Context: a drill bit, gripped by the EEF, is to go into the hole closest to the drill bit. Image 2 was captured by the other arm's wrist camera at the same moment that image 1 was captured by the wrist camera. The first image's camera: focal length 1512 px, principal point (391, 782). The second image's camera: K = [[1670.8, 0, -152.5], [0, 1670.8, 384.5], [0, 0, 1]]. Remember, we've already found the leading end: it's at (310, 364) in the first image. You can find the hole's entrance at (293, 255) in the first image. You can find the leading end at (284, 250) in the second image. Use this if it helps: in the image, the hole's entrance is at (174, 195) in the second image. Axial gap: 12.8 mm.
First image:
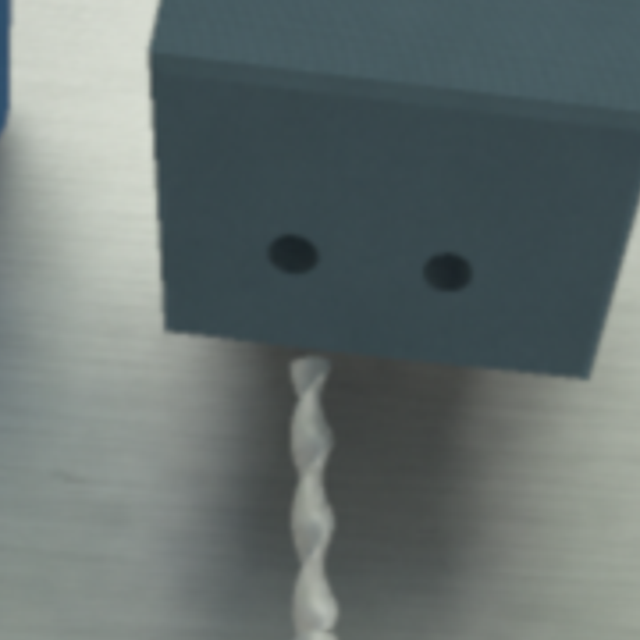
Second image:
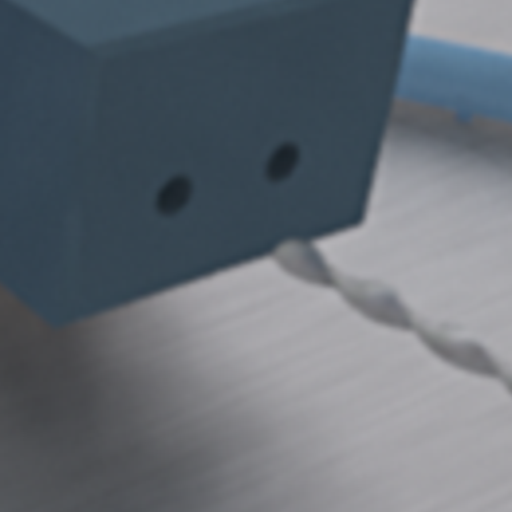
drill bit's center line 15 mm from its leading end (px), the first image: (313, 499)
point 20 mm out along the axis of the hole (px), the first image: (270, 422)
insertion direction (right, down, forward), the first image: [0.07, -0.87, 0.48]
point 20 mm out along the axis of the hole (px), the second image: (316, 292)
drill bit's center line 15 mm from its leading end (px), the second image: (414, 321)
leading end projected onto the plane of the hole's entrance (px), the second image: (195, 191)
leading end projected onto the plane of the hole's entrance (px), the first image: (323, 260)
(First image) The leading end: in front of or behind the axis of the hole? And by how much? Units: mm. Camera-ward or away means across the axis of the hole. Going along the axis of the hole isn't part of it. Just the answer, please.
0.1 mm behind
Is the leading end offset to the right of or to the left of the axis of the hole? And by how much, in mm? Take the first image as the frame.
2.8 mm right
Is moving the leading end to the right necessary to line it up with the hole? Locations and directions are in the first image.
no
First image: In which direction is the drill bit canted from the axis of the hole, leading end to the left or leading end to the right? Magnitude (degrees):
6° left
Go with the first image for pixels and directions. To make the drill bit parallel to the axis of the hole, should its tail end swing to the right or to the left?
left
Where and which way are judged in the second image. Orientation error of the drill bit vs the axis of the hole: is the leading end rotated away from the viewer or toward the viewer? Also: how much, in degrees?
4° toward
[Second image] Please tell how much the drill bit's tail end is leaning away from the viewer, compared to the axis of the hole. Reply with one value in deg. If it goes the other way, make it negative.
4
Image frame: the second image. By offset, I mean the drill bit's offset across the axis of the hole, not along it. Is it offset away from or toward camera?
Away
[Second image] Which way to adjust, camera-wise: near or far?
Near.
